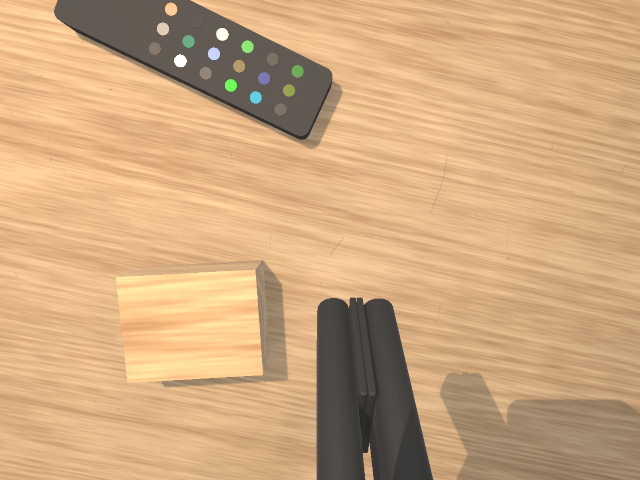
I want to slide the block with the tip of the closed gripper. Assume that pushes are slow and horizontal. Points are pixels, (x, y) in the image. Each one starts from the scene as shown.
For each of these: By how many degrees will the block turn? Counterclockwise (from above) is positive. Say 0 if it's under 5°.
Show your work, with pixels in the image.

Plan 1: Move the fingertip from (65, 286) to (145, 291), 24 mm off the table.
Center of mass: (199, 317)
Looking along the push, its line passes 17 mm left of the center of mass.
Pushing on the left turns it clockwise.
Answer: -7

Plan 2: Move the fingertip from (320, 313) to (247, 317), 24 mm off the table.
Center of mass: (199, 317)
The line of the push goes through the center of mass.
That leaves almost no lever to turn it.
Answer: 0

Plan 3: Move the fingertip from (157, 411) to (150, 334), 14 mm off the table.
Center of mass: (199, 317)
Looking along the push, its line passes 33 mm left of the center of mass.
Pushing on the left turns it clockwise.
Answer: -25
